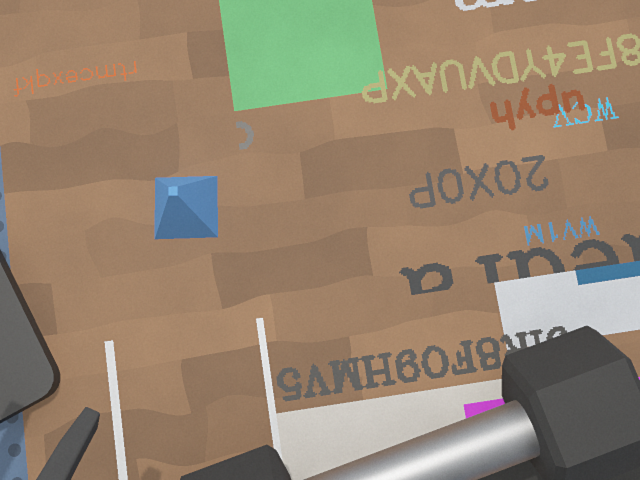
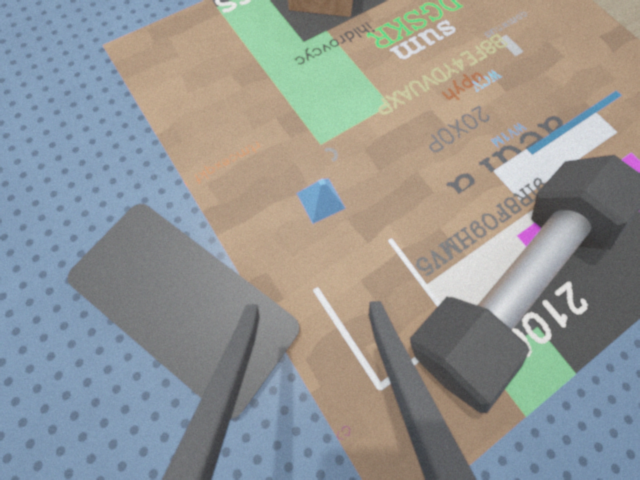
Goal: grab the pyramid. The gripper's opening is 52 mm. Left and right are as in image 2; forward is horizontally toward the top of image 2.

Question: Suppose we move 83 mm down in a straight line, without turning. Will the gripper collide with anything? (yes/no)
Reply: yes
